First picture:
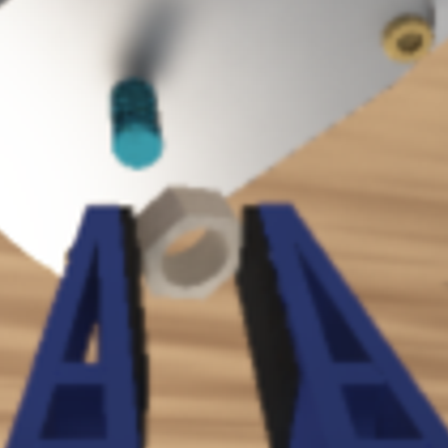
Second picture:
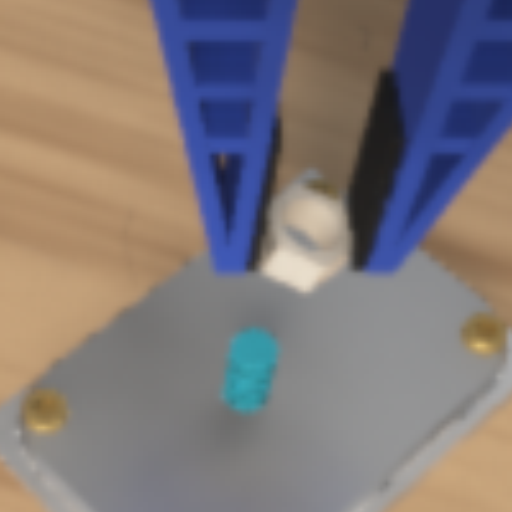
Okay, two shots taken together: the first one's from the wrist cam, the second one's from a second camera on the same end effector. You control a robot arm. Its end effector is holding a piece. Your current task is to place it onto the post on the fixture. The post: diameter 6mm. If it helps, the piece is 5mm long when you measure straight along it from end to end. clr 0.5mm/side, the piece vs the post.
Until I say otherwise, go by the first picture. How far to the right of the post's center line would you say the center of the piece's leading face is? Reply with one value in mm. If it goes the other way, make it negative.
3

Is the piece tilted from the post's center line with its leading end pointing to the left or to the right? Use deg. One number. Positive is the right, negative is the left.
-16

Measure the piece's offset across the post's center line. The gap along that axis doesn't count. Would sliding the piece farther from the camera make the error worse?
No

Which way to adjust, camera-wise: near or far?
Far.
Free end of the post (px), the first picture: (138, 150)
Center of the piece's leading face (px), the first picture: (176, 226)
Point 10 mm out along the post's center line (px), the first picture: (143, 204)
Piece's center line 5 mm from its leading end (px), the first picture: (195, 257)
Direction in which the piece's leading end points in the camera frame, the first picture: [-0.27, -0.49, 0.83]
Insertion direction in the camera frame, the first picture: [0.00, -0.52, 0.86]
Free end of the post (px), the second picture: (254, 347)
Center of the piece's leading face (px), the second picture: (292, 251)
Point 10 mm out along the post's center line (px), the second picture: (263, 303)
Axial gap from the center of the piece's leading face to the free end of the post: 17 mm
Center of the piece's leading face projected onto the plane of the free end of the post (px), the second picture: (275, 330)
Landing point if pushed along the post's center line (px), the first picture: (162, 131)
